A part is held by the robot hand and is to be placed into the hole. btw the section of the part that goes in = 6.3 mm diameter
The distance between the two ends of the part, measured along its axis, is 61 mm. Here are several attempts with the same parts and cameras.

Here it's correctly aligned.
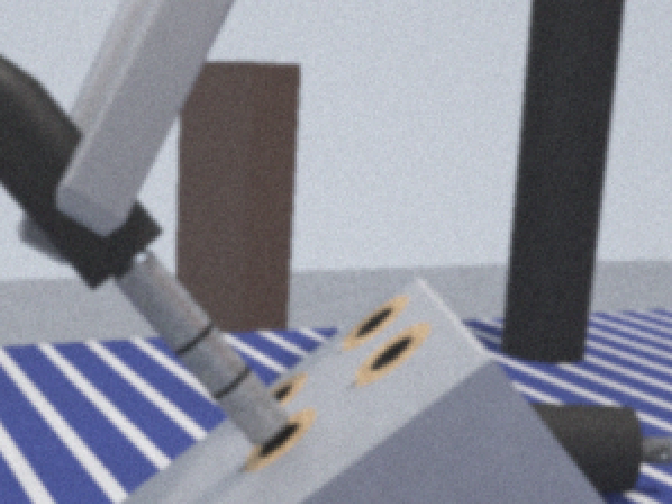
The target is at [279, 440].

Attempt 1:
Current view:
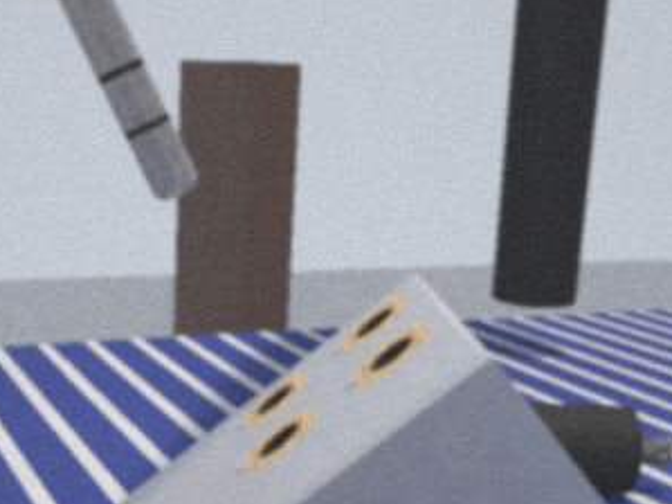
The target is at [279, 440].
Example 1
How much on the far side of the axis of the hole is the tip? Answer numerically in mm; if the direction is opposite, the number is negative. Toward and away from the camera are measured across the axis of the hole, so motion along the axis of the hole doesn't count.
+5.7
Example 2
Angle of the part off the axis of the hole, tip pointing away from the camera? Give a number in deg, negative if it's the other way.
+4
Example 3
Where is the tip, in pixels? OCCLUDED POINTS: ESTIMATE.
[179, 193]
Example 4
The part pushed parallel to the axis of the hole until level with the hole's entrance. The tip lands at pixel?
[332, 381]

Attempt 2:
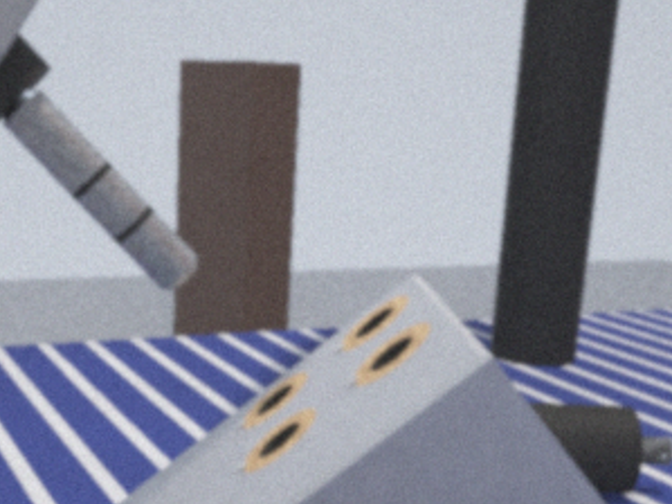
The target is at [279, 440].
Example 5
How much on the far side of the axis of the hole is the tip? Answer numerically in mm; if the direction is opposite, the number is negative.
+1.9
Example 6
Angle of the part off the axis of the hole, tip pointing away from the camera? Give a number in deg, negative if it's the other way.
+3
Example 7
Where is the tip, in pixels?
[184, 278]
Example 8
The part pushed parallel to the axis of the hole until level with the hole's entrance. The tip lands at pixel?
[300, 417]

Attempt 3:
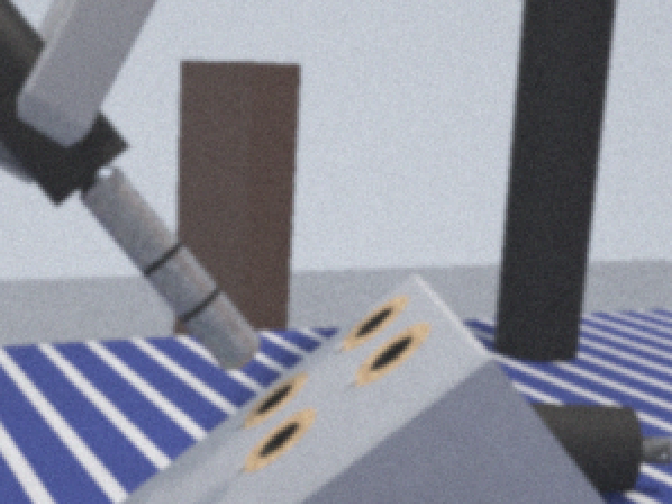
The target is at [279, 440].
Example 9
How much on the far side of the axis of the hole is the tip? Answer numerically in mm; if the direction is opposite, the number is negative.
-1.4
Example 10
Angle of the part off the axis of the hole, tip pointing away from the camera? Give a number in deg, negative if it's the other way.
0
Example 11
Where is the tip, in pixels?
[246, 360]
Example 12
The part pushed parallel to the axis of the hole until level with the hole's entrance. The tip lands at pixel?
[300, 425]
